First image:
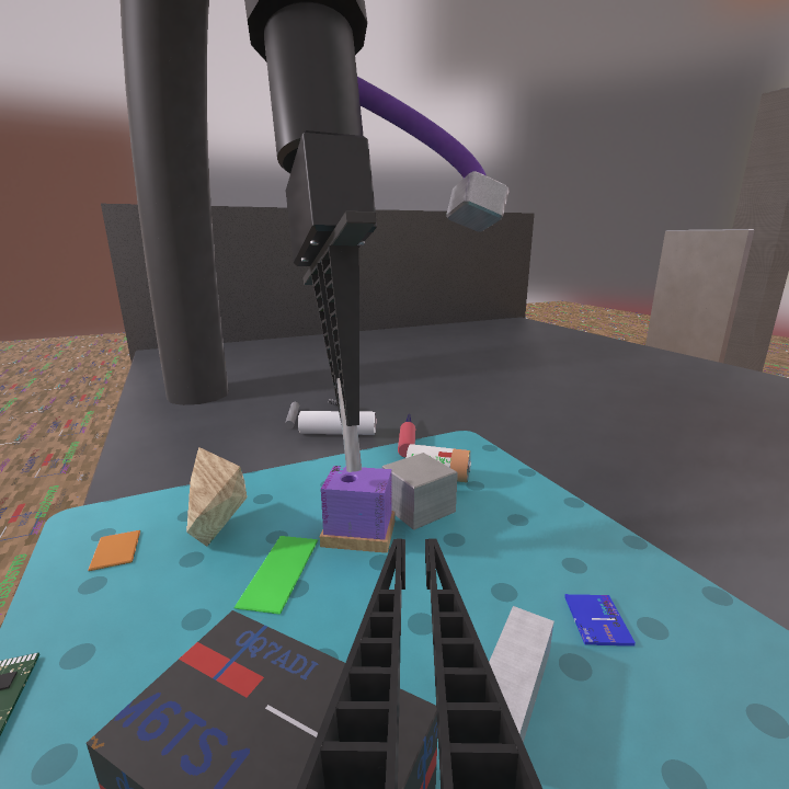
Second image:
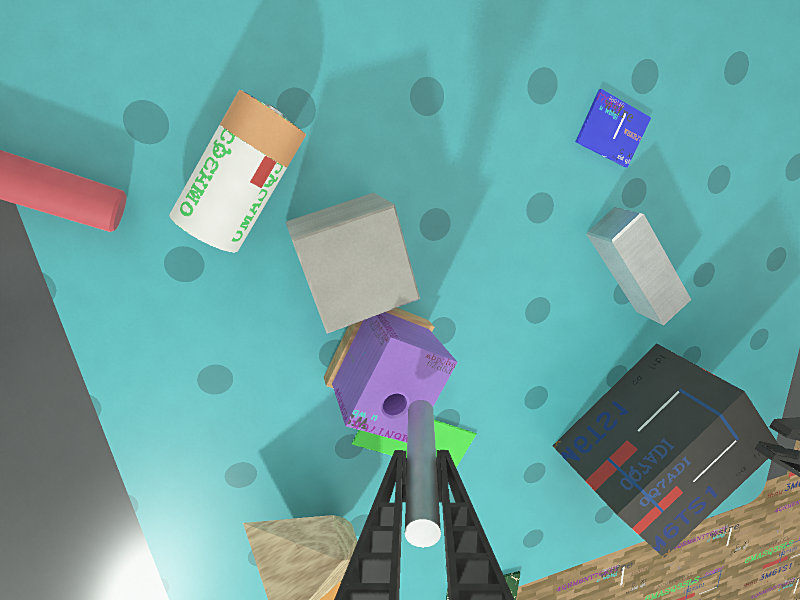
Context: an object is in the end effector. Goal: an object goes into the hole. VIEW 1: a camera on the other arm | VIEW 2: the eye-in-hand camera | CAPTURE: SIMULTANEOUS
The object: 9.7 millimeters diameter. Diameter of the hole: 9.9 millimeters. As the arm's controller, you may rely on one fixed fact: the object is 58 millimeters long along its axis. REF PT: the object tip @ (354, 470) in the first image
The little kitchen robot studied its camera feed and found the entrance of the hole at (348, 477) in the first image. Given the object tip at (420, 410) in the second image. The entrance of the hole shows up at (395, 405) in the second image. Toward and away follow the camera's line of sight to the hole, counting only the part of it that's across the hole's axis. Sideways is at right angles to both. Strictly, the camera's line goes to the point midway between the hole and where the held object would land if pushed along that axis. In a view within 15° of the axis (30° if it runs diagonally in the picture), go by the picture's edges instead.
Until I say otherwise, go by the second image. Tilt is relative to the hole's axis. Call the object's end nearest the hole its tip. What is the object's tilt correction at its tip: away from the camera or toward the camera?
The tip needs 8° toward the camera.
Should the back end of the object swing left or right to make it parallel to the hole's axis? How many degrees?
Right, 16 deg
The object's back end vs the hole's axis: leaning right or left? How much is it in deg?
Left, 16 deg
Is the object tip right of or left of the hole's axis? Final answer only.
Right
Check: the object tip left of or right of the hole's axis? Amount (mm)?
Right, 8 mm
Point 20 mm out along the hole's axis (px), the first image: (347, 449)
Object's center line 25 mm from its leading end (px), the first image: (350, 430)
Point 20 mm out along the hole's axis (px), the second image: (411, 435)
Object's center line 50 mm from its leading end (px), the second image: (422, 509)
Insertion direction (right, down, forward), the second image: [-0.28, -0.34, 0.90]
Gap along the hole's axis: 9 mm
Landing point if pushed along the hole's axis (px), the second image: (413, 398)
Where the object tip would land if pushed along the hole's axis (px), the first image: (354, 482)
